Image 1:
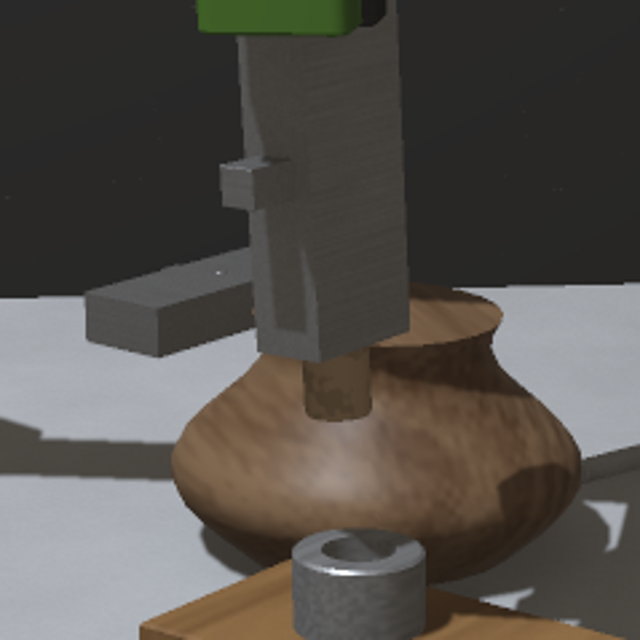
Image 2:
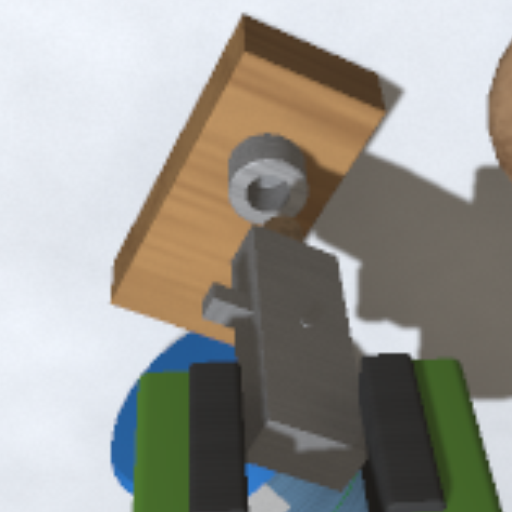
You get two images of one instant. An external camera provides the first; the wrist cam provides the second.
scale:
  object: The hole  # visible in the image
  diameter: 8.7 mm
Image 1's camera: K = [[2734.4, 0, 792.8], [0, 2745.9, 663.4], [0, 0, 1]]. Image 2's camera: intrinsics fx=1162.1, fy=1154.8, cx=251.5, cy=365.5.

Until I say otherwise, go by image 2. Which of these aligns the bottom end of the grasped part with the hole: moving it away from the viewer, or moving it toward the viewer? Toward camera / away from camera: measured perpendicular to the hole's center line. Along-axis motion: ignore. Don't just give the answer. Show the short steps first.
Image 2: leading end at [280, 232], hole at [268, 194]
Image 1: leading end at [338, 412], hole at [358, 549]
Let g be the gap along the axis, d the offset away from image 2's camera, and s the offset to the right in image 2
s ≈ 1.8 mm
In image 2 it looks 7.0 mm out along the axis: 0.57 g + 0.82 d - 0.01 s = 7.0
In image 1 it looks 15.5 mm out along the axis: 0.94 g - 0.04 d + 0.34 s = 15.5
Solving: g = 15.7 mm, d = -2.4 mm
Final answer: Away
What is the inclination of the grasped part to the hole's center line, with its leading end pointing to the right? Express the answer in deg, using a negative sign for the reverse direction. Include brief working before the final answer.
Leading end at [280, 232]
50 mm back along its center line: [302, 421]
If it were straight, that would be at [297, 432]
The difference has a component of 5.4 px to the right
At about 6.75 px/mm, that's 5.4 / 6.75 = 0.8 mm
Its tail end leans asin(0.8 / 50) = 1° that way, so its leading end points to the left
Final answer: -1
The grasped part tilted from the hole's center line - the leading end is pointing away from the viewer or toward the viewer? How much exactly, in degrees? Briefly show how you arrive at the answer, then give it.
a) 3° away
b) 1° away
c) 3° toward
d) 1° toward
Leading end at [280, 232]
50 mm back along its center line: [302, 421]
If it were straight, that would be at [297, 432]
The difference has a component of 10.4 px toward the viewer
At about 4.62 px/mm, that's 10.4 / 4.62 = 2.3 mm
Its tail end leans asin(2.3 / 50) = 3° that way, so its leading end points away from the viewer
Final answer: a
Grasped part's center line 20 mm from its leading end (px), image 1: [329, 239]
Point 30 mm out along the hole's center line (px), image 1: [357, 295]
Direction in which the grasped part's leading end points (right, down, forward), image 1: [-0.01, 0.93, 0.36]
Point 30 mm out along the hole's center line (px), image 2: [275, 293]
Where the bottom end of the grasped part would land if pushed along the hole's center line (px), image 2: [276, 182]
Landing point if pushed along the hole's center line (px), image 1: [339, 543]
